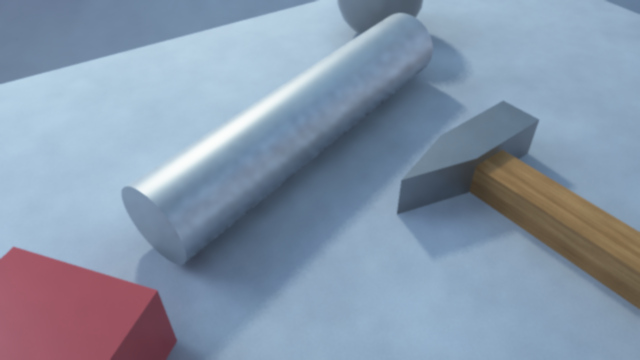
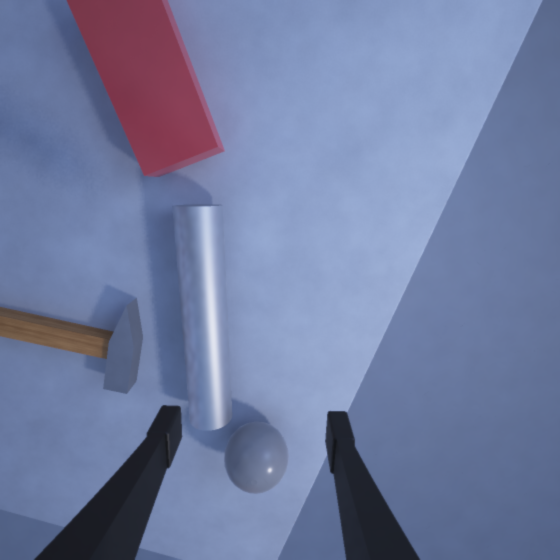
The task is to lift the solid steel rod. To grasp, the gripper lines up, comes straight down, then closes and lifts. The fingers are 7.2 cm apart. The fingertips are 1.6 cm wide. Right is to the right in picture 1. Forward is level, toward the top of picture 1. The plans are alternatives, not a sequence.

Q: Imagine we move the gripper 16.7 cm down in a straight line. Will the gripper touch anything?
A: Yes.

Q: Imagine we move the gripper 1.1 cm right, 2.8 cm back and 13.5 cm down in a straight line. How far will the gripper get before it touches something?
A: About 13.0 cm
